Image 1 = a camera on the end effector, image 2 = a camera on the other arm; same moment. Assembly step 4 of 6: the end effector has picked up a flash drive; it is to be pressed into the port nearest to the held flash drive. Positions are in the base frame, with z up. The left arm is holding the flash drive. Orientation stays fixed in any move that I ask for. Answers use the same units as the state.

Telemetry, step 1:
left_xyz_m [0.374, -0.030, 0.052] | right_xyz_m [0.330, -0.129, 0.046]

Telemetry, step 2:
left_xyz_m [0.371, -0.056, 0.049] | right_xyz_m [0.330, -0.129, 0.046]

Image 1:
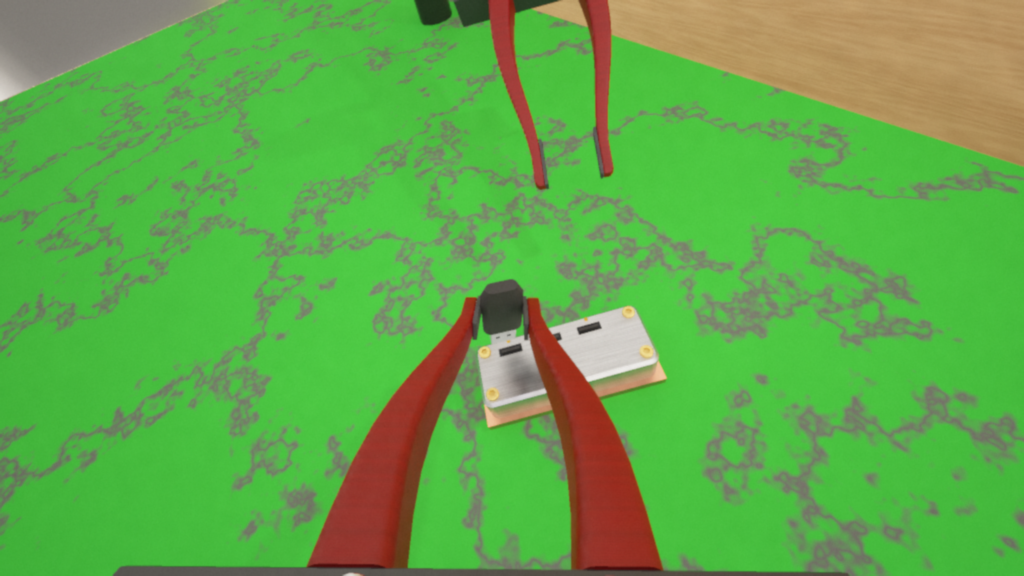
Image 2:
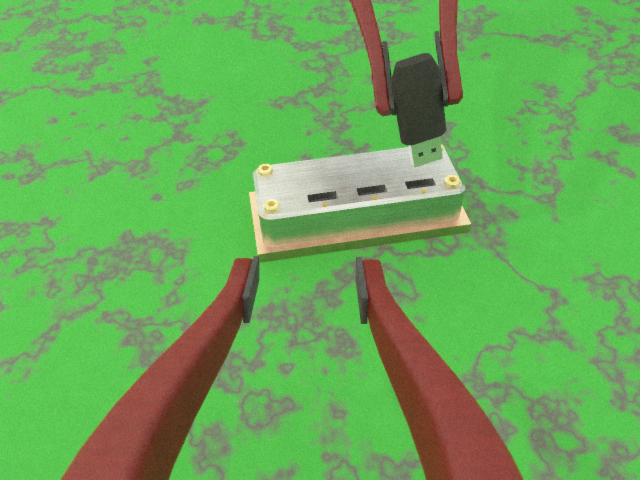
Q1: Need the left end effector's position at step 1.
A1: [0.374, -0.030, 0.052]
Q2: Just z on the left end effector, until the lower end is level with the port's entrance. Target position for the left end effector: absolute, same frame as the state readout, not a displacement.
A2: [0.371, -0.056, 0.036]
